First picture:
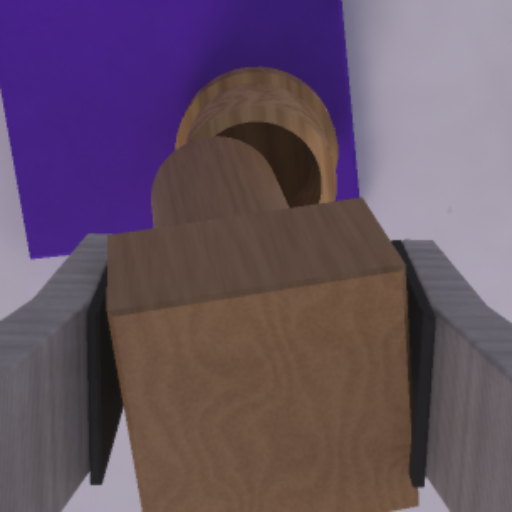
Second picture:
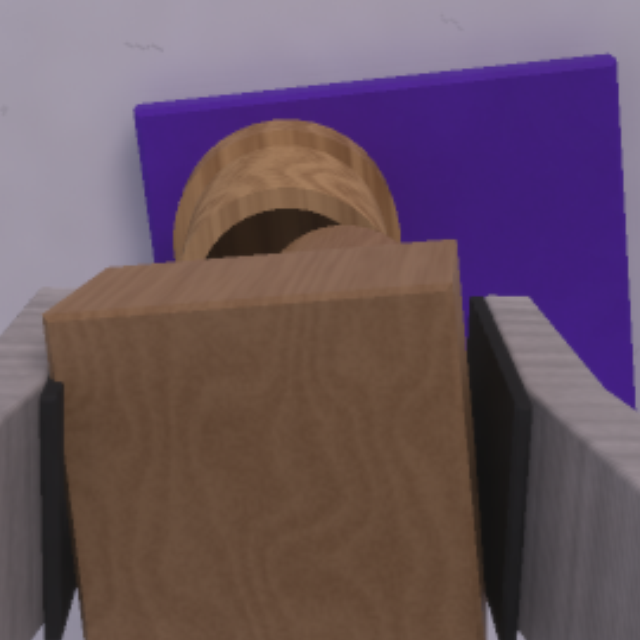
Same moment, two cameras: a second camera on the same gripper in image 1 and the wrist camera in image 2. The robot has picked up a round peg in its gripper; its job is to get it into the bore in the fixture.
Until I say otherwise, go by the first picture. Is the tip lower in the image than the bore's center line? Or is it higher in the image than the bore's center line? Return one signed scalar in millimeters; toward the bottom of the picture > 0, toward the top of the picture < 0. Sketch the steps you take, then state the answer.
Tip at (214, 196), bore at (256, 186)
Gap along the axis ≈ 6.3 mm
Pushed straight in, it lands at (216, 186)
Its miss has a component of 0.6 px toward the bottom of the picture
Scale that way ≈ 5.92 px/mm
Offset = 0.6 / 5.92 = 0.1 mm
Answer: +0.1

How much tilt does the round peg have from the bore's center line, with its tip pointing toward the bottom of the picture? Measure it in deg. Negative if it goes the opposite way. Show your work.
Tip at (214, 196)
50 mm back along its center line: (256, 353)
If it were straight, that would be at (196, 314)
The difference has a component of 42.2 px toward the bottom of the picture
At about 8.37 px/mm, that's 42.2 / 8.37 = 5.0 mm
Its back end leans asin(5.0 / 50) = 6° that way, so its tip points toward the top of the picture
Answer: -6

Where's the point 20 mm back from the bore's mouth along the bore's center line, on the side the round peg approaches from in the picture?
(256, 220)

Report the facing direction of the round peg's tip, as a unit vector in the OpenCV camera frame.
[-0.17, -0.34, 0.93]

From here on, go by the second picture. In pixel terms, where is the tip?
(345, 312)

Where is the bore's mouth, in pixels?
(287, 296)

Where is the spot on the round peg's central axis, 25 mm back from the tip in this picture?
(322, 366)

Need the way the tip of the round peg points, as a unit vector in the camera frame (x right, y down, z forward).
[0.10, -0.14, 0.98]

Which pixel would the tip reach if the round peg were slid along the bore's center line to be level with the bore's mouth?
(343, 295)
